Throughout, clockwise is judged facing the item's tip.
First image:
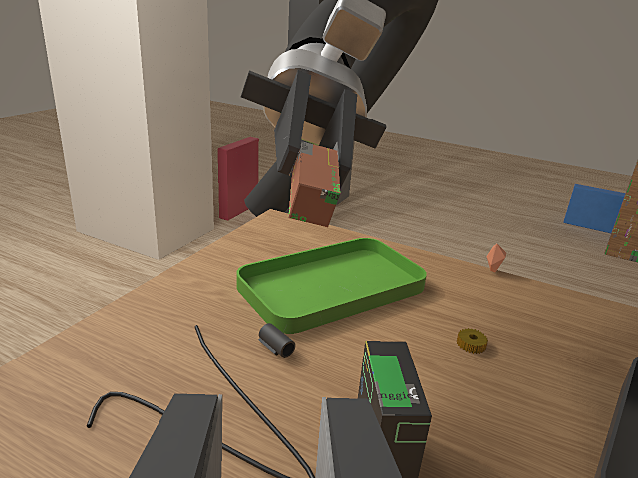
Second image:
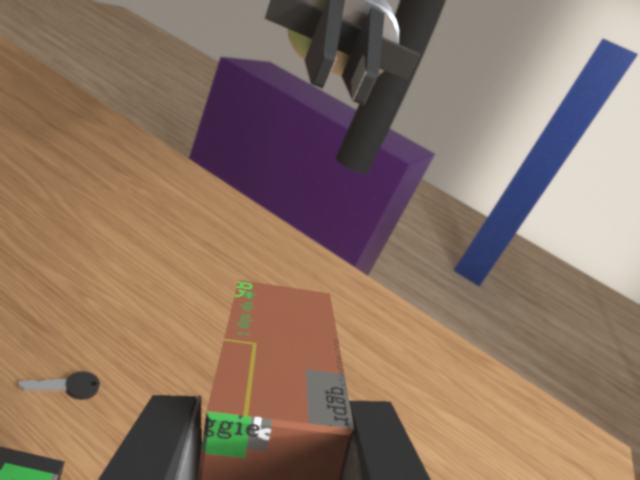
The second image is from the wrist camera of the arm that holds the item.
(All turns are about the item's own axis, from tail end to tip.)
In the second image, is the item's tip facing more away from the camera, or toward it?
away

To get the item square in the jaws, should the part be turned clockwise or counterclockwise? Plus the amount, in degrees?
clockwise, 6.4°
